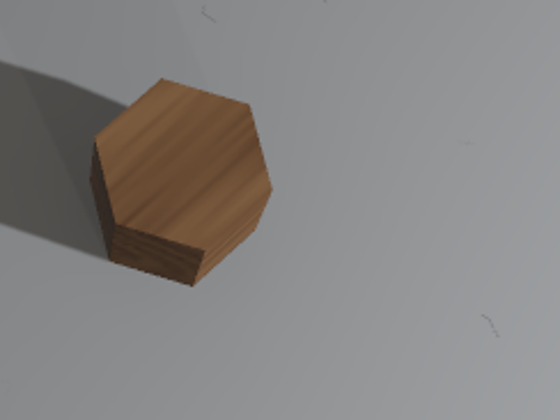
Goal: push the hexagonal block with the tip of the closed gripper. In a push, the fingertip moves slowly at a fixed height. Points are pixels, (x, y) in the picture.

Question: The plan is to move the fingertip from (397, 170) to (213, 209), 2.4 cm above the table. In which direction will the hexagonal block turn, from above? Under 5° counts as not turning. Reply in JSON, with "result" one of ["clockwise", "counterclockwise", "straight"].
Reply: {"result": "clockwise"}
